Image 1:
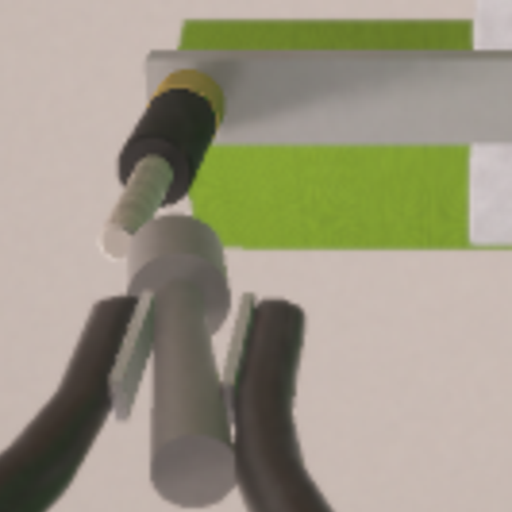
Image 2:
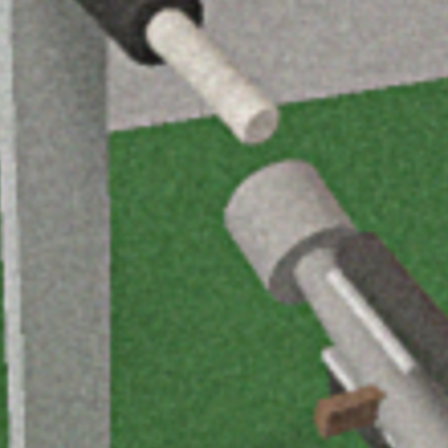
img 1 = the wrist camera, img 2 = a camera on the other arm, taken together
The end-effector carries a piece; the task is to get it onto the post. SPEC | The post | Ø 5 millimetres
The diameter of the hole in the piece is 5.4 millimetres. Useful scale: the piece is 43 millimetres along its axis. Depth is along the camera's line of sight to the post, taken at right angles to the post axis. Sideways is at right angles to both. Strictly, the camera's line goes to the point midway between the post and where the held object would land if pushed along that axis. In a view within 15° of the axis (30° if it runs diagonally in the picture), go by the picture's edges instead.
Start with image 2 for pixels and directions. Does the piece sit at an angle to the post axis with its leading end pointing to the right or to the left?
right
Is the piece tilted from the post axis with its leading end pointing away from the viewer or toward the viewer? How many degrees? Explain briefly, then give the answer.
Leading end at [270, 198]
30 mm back along its center line: [403, 396]
If it were straight, that would be at [414, 351]
The difference has a component of 30.6 px away from the viewer
At about 6.39 px/mm, that's 30.6 / 6.39 = 4.8 mm
Its tail end leans asin(4.8 / 30) = 9° that way, so its leading end points toward the viewer
Answer: toward, 9 deg
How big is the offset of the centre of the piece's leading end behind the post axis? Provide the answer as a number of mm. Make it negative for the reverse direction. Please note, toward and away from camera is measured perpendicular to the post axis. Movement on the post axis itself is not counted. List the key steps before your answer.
Image 2: leading end at [270, 198], post at [261, 126]
Image 1: leading end at [175, 258], post at [117, 243]
Let g be the gap along the axis, d the offset away from image 2's camera, and s the offset to the right in image 2
s ≈ -4.6 mm
In image 2 it looks 6.2 mm out along the axis: 0.69 g + 0.73 d + 0.01 s = 6.2
In image 1 it looks -1.5 mm out along the axis: 0.46 g - 0.81 d - 0.36 s = -1.5
Solving: g = 3.1 mm, d = 5.6 mm
Answer: +5.6
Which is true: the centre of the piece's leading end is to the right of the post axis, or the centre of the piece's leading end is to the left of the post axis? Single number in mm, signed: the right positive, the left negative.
-4.6
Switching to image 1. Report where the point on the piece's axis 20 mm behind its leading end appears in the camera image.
[182, 343]
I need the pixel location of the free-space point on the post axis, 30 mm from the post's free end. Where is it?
[53, 371]
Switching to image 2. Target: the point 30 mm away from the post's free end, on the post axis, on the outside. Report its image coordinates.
[406, 275]
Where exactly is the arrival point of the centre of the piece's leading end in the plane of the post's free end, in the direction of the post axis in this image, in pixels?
[256, 183]
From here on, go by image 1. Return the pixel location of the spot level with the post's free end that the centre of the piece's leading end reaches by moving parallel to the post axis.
[179, 246]
